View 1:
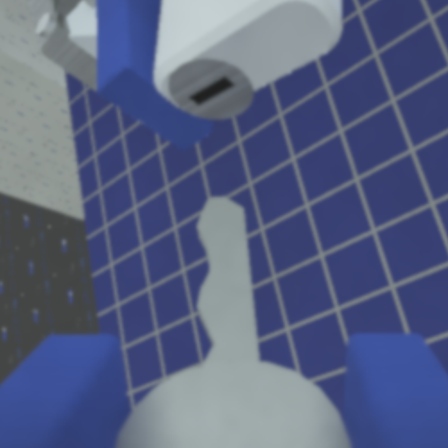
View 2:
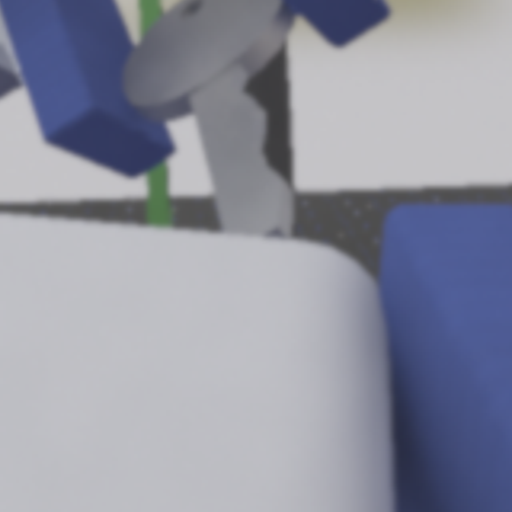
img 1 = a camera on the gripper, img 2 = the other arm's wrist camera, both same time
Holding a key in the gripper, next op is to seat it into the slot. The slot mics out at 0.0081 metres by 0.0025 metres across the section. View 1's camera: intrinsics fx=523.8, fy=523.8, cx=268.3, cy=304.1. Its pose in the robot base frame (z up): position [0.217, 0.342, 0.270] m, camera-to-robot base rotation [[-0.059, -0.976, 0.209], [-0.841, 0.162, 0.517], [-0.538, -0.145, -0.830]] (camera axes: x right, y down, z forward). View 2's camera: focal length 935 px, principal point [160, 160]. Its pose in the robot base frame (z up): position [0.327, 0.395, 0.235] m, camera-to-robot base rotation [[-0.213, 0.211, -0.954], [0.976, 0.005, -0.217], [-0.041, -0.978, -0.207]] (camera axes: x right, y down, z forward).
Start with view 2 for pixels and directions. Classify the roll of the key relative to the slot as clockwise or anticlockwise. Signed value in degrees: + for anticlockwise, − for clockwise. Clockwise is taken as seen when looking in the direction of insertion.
-36
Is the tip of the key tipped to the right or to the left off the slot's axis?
Right
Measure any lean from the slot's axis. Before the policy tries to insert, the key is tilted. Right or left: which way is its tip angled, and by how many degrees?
Right, 19 degrees
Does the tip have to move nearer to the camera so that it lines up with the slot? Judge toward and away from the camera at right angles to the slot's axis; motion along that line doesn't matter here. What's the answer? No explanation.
Yes
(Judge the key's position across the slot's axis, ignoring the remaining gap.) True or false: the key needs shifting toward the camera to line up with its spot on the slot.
True
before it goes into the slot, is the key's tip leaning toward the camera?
no
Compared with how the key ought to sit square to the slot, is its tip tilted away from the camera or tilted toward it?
Away from the camera
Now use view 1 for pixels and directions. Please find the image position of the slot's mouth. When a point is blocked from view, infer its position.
[211, 91]
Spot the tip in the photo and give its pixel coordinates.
[217, 202]
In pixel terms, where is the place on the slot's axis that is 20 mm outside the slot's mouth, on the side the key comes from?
[203, 200]
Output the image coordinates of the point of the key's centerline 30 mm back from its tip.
[227, 373]
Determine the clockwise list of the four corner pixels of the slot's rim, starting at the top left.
[187, 97], [225, 75], [235, 85], [198, 105]
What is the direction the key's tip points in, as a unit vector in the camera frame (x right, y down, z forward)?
[-0.10, -0.78, 0.62]
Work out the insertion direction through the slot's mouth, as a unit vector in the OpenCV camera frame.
[0.02, -0.94, 0.33]
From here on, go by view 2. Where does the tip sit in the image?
[272, 241]
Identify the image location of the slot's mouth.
[255, 336]
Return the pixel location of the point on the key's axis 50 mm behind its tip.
[198, 12]
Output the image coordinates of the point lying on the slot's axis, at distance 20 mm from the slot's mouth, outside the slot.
[281, 215]
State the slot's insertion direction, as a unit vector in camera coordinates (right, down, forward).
[-0.21, 0.35, -0.91]
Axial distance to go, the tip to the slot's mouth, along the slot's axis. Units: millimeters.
19.4 mm
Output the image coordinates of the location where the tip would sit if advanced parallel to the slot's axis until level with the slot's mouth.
[245, 364]
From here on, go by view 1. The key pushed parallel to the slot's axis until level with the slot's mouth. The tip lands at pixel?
[223, 97]
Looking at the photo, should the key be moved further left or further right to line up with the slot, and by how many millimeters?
Further left, 2.0 mm
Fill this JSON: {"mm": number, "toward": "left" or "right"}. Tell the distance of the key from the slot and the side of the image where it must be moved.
{"mm": 2.0, "toward": "left"}
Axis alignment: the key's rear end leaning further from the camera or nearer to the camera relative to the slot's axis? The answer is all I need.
Nearer
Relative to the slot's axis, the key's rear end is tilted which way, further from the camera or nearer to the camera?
Nearer
